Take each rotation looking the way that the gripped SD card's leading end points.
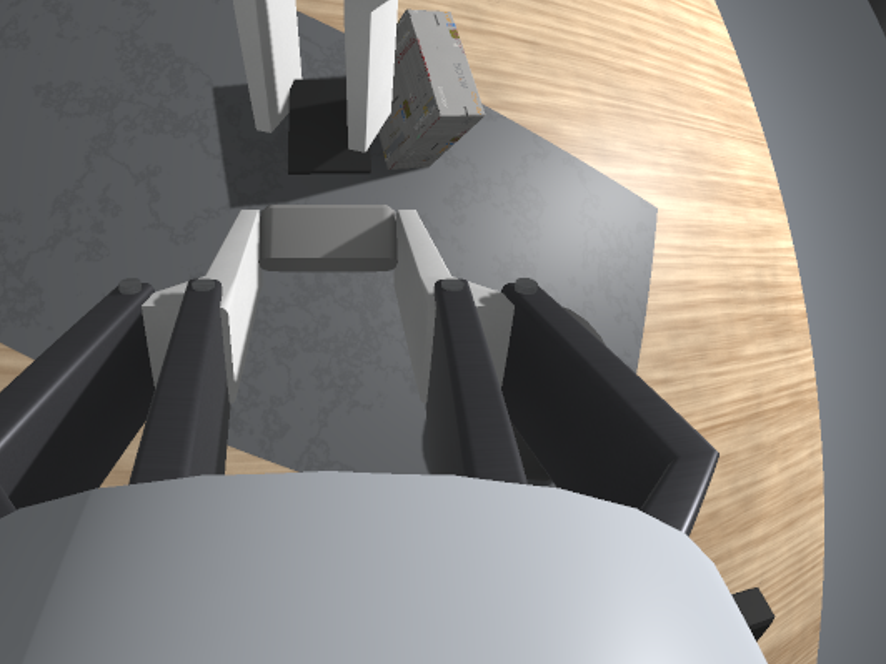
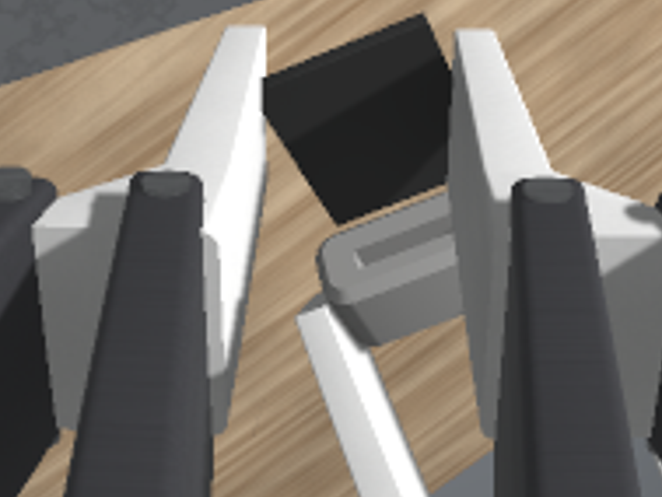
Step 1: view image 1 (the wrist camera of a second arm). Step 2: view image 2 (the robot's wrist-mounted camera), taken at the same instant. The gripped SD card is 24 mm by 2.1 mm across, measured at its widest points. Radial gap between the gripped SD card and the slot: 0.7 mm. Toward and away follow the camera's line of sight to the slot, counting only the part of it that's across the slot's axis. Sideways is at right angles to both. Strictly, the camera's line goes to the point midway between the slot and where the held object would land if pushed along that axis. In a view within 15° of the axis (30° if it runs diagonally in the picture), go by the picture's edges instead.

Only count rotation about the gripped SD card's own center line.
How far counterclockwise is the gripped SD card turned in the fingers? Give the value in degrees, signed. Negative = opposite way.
13.4
